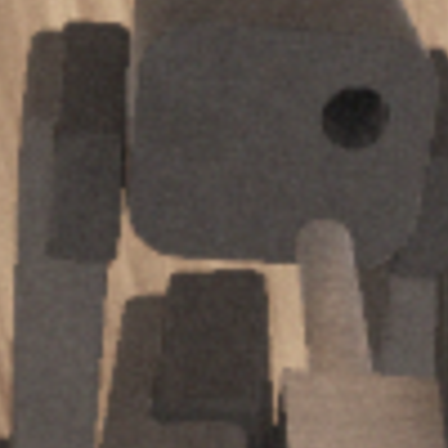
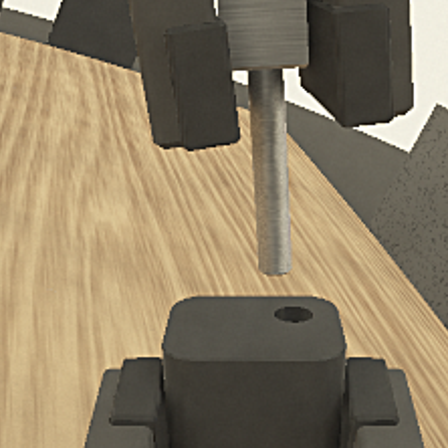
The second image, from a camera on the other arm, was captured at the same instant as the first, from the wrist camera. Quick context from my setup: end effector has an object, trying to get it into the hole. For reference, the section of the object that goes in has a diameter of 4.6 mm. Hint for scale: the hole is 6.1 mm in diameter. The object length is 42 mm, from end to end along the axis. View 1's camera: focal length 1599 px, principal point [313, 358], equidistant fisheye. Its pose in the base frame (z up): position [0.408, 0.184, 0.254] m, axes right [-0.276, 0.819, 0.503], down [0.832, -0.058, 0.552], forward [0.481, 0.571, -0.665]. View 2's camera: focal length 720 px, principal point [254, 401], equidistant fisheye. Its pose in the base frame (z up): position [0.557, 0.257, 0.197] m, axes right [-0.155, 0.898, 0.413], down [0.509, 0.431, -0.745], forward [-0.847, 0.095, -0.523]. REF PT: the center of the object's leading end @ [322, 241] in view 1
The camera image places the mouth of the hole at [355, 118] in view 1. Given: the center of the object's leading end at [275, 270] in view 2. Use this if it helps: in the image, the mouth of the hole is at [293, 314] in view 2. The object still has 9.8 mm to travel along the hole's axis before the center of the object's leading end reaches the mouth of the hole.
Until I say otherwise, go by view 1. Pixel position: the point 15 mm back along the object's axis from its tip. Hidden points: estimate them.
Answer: [335, 334]
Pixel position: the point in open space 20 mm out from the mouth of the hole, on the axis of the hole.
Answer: [391, 221]
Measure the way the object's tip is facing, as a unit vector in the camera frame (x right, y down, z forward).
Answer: [-0.06, -0.53, 0.85]
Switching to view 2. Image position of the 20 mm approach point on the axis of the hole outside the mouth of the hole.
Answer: [296, 187]
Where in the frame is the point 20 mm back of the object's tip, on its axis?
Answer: [268, 128]
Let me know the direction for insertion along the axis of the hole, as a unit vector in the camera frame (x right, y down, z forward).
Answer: [0.00, 0.86, 0.52]
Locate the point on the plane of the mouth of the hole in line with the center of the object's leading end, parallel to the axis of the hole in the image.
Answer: [274, 334]
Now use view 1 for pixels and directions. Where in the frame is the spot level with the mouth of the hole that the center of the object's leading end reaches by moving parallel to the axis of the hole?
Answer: [309, 190]
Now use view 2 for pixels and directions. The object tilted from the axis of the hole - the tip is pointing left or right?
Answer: Right
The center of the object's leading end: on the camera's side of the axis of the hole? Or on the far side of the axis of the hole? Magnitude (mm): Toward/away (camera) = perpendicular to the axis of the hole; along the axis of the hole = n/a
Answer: 7 mm to the camera's side
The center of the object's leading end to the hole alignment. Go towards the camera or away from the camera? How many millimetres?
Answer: 7 mm away
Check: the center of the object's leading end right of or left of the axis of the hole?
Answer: Left
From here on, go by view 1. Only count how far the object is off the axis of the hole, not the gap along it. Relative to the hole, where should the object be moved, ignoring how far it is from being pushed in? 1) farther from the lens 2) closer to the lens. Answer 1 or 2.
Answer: 2
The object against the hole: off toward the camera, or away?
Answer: away
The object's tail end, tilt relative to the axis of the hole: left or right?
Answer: Left
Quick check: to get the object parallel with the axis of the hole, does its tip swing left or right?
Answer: Left
